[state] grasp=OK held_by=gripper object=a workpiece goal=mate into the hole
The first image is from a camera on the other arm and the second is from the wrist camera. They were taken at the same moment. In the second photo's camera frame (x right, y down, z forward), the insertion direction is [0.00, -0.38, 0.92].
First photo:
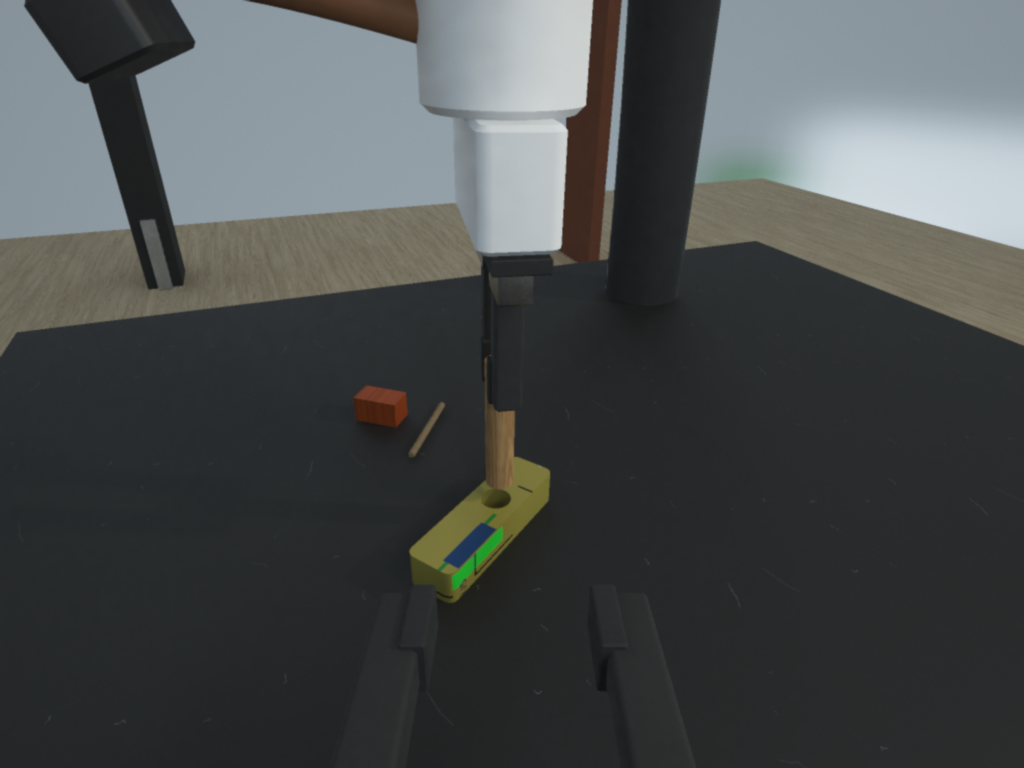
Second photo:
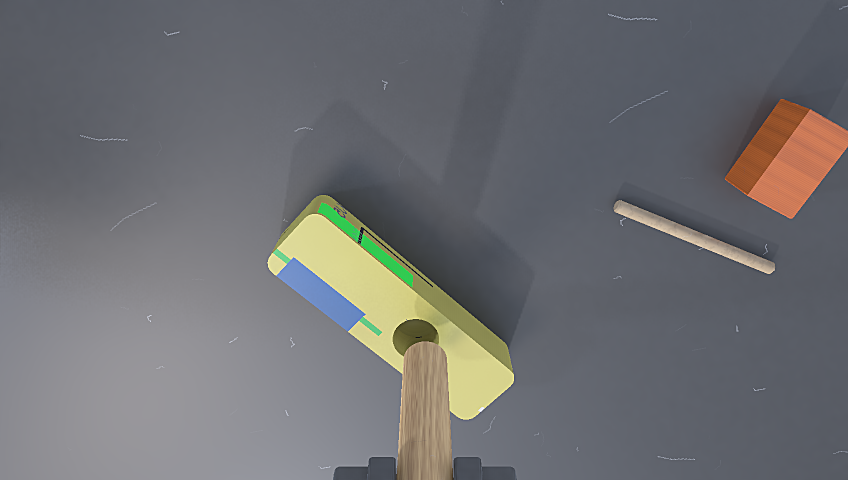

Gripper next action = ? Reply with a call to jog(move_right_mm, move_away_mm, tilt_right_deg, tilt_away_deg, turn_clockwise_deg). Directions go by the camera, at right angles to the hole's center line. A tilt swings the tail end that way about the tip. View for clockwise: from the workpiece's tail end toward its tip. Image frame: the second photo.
jog(-3.1, -2.4, 0, 0, 0)
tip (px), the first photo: (499, 480)
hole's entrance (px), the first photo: (495, 498)
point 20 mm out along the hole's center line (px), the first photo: (495, 466)
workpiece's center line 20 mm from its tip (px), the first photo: (499, 448)
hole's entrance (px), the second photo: (415, 339)
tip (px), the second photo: (425, 360)
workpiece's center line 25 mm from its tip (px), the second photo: (425, 408)
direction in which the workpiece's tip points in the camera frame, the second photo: [0.00, -0.38, 0.93]
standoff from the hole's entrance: 8.7 mm
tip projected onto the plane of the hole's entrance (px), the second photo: (425, 345)
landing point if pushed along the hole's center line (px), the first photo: (499, 494)
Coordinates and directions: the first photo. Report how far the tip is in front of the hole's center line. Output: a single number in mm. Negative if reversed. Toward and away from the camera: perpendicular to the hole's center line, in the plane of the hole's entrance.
-3.5
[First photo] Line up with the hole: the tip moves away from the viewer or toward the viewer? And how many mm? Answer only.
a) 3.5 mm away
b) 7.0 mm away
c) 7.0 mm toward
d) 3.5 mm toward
d
